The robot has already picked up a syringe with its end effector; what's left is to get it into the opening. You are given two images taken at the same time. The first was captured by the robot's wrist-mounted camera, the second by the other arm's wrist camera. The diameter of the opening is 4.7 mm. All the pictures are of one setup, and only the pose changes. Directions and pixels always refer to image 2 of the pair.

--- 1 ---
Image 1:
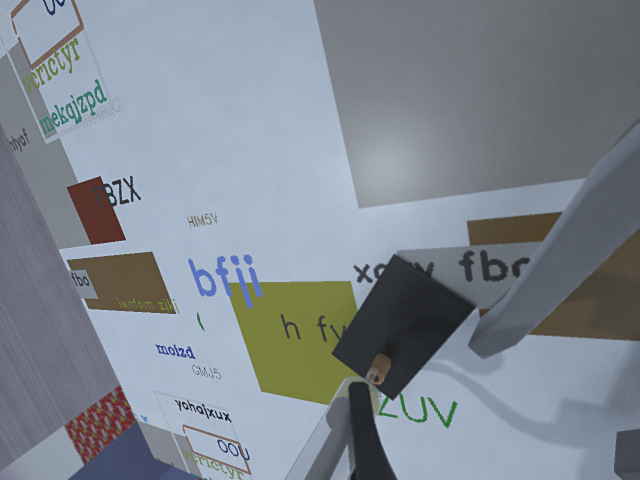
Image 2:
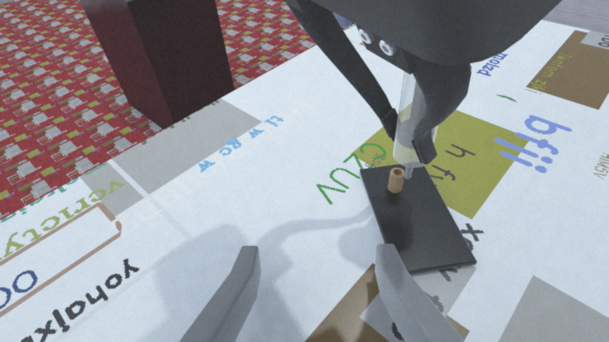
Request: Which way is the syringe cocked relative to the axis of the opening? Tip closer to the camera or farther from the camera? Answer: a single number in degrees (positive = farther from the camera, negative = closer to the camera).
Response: -2
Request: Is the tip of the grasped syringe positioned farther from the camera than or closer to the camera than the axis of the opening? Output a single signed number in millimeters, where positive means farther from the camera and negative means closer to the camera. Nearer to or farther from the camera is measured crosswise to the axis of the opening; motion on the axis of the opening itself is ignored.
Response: -5.0
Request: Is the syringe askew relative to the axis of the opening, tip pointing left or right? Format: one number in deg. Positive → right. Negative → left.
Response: 2
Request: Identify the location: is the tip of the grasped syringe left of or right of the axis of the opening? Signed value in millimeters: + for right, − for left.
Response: 5.5
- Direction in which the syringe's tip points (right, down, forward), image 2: [0.07, 0.73, 0.68]

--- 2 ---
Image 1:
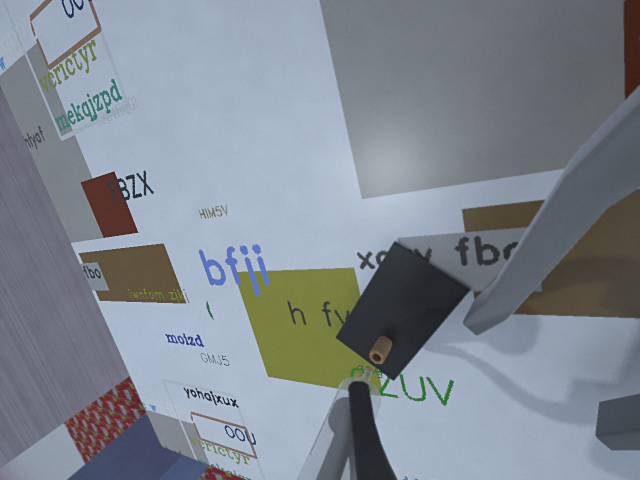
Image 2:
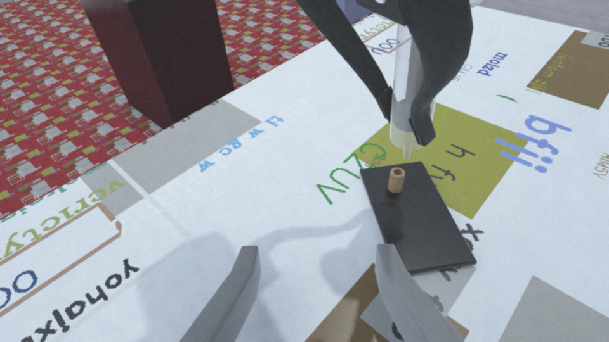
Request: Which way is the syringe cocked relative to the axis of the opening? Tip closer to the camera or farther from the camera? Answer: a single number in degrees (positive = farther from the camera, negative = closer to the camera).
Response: 6
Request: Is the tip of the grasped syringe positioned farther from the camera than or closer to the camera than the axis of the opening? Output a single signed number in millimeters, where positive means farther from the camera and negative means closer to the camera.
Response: -4.1
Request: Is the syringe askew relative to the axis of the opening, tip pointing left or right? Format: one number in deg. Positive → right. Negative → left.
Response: 3
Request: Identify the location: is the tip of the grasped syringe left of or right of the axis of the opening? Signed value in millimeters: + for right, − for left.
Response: 2.7
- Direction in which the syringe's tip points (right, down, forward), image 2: [0.13, 0.64, 0.76]

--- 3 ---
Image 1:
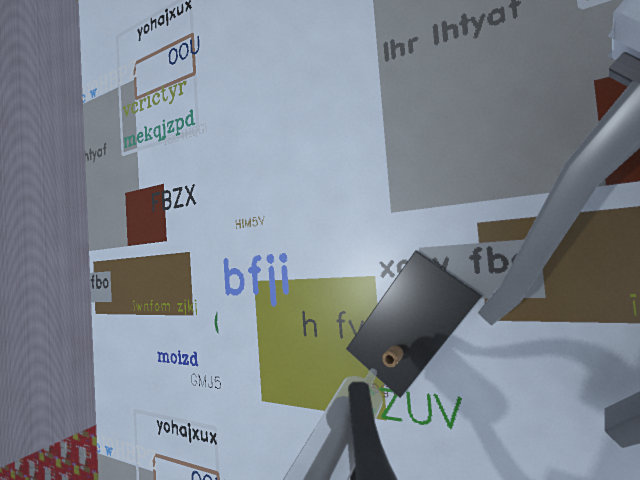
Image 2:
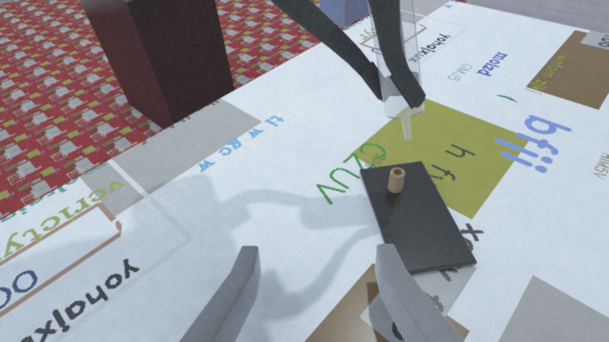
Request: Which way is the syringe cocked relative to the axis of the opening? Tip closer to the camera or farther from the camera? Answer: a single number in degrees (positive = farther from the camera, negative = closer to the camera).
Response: -13
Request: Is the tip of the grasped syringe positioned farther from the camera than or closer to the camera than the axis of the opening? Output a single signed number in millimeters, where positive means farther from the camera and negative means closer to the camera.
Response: -0.9
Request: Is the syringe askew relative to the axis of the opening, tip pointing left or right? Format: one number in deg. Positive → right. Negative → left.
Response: 16
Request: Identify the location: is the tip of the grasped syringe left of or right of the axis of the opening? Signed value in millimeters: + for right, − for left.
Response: 1.9
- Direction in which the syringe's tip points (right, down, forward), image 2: [0.25, 0.86, 0.45]
